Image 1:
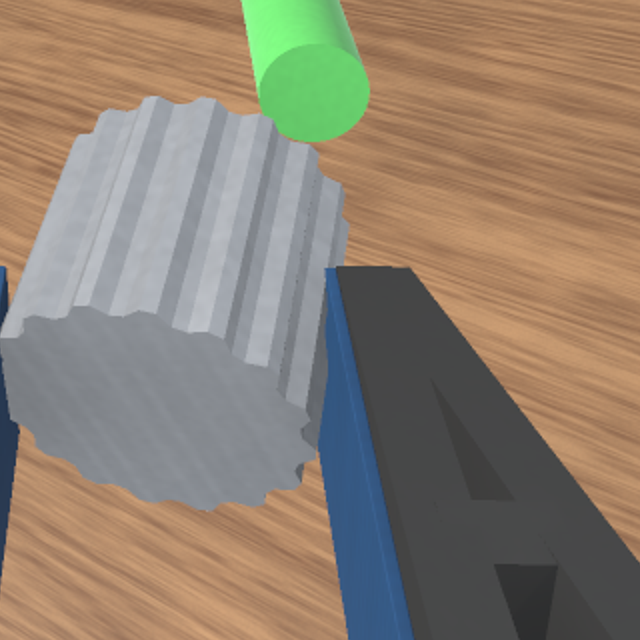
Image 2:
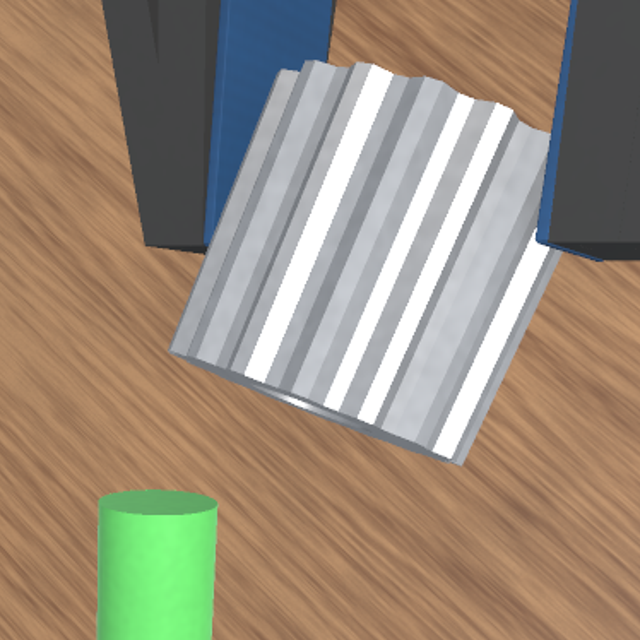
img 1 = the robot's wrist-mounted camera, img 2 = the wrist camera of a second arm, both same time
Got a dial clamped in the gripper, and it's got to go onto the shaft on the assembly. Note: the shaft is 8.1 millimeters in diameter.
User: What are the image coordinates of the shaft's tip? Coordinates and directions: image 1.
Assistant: (313, 93)
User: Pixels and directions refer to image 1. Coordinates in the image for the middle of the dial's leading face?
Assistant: (204, 200)
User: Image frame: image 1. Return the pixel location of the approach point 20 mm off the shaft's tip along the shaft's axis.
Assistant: (355, 248)
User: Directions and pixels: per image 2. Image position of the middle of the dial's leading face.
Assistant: (310, 408)
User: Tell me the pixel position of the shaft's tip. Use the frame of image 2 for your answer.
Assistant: (157, 501)
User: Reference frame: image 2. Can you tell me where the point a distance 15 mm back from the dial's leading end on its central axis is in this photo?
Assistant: (410, 178)
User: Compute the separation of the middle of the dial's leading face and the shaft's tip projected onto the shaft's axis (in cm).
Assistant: 0.65 cm
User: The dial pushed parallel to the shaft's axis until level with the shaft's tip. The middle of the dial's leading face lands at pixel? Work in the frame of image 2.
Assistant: (303, 505)
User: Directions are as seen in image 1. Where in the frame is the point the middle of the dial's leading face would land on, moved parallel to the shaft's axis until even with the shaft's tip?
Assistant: (200, 154)
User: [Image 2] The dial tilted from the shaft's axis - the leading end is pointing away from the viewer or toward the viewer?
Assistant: Toward
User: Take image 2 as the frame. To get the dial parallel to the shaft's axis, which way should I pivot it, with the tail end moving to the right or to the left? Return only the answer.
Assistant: Left
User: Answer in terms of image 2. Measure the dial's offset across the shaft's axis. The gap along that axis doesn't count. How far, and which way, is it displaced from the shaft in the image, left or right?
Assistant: 9.8 mm right
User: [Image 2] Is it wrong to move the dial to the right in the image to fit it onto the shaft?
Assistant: Yes
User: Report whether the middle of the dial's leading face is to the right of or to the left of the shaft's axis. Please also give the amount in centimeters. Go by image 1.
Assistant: Left, 0.90 cm
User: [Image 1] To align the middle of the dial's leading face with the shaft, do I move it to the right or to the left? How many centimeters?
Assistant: Right, 0.90 cm
